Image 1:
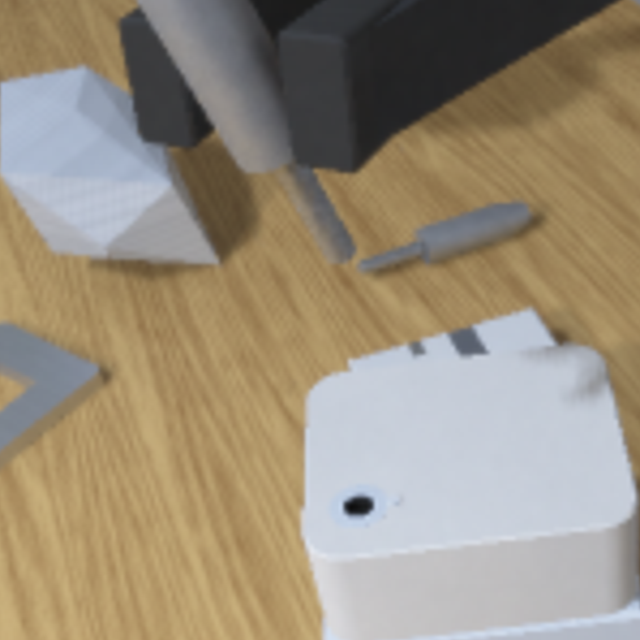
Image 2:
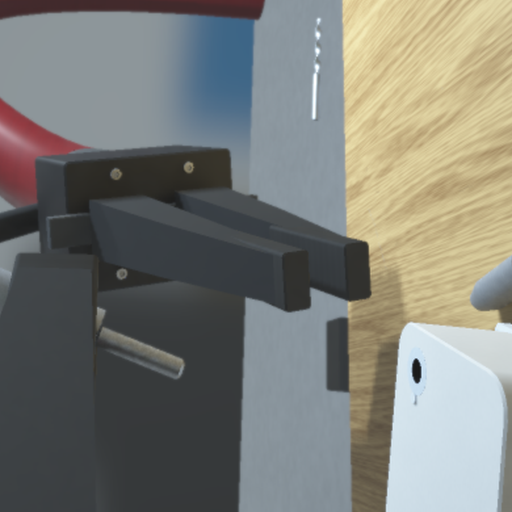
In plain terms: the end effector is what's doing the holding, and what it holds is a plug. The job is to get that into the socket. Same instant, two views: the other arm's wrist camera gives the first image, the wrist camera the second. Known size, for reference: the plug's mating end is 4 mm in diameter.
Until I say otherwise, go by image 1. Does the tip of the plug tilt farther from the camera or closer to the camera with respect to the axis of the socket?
farther

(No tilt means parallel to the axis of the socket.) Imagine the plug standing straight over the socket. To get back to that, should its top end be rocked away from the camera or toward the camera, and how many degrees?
Away from the camera, 2.5 degrees.

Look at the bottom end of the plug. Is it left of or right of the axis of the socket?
right

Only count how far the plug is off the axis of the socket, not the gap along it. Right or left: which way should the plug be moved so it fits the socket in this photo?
left

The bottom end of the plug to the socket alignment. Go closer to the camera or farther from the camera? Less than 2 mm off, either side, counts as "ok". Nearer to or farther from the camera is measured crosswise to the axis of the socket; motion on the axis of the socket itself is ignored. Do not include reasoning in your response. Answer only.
farther

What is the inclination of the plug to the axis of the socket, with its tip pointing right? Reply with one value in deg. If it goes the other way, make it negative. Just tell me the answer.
15.6

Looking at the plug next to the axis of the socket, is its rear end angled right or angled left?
left
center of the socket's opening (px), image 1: [358, 506]
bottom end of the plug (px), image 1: [343, 256]
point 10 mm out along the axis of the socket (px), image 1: [347, 455]
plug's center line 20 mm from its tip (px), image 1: [270, 130]
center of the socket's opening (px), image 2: [416, 371]
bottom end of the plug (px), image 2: [182, 370]
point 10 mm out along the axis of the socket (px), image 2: [364, 365]
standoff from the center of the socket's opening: 44 mm
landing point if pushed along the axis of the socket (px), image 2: [409, 393]
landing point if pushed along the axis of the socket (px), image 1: [393, 514]

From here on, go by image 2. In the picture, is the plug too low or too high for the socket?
It's too low in the picture.

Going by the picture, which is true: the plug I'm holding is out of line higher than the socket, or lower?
lower
